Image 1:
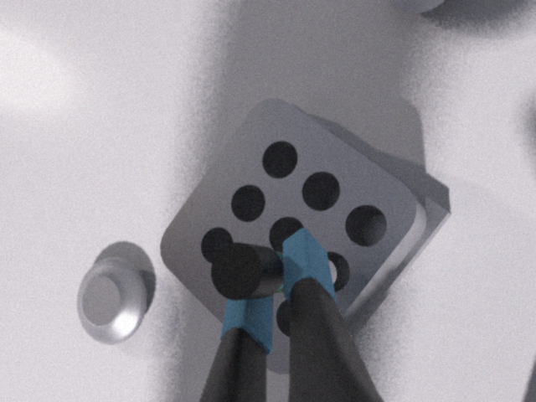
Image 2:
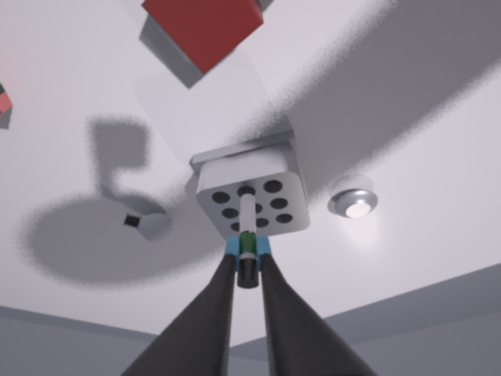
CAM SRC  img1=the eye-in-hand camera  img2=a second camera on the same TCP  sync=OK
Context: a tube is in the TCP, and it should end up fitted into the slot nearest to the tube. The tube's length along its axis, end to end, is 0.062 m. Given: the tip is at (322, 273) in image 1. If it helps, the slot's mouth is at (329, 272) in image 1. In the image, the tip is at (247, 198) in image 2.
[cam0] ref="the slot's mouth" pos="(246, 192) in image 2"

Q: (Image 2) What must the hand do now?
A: It's lined up and straight, so push it straight in.
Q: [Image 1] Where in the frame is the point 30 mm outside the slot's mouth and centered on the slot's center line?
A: (298, 270)
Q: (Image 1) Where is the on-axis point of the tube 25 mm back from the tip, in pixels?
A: (295, 273)
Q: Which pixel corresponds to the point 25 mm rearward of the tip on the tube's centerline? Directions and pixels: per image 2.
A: (247, 227)
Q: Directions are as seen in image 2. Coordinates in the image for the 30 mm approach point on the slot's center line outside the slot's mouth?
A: (246, 227)
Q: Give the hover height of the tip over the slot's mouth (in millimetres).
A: 5
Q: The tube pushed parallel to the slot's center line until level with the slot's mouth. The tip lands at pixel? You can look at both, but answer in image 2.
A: (247, 192)
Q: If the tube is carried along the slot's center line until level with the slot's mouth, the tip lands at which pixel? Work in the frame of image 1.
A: (326, 274)
